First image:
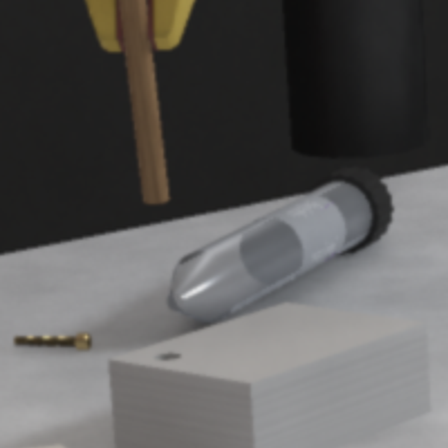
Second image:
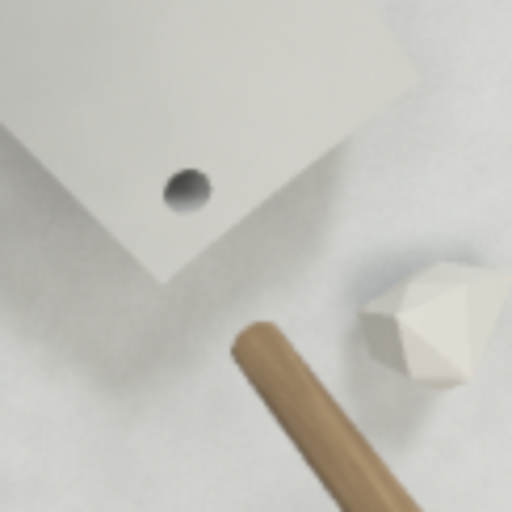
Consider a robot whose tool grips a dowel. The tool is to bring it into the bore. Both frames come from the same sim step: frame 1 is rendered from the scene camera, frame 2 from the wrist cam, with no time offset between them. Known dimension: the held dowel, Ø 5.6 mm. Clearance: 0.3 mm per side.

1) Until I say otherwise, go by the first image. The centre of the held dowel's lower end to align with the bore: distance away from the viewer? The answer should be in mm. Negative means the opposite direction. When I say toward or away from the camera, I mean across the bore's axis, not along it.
-0.2

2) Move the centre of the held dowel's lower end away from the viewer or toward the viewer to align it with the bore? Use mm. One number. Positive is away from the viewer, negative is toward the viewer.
-0.2

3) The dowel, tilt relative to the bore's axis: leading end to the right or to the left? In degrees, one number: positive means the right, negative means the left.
2

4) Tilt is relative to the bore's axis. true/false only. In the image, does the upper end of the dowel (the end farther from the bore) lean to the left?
true

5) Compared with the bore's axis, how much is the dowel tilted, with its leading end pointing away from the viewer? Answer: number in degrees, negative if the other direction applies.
10
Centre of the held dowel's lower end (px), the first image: [156, 199]
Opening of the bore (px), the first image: [167, 356]
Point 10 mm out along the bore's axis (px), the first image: [164, 313]
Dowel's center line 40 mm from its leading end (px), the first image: [135, 25]
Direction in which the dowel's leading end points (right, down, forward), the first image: [0.09, 0.89, 0.45]
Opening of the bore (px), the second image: [187, 191]
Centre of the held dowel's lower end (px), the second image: [256, 344]
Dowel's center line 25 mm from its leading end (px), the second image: [380, 510]
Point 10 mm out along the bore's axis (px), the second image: [203, 227]
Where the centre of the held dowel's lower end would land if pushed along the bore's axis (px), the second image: [185, 191]
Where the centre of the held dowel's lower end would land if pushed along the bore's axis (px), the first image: [167, 356]

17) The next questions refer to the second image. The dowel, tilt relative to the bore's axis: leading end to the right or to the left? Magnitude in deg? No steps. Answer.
Left, 8 degrees

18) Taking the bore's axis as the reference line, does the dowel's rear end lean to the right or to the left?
Right

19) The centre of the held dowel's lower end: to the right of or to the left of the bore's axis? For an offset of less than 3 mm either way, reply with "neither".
neither
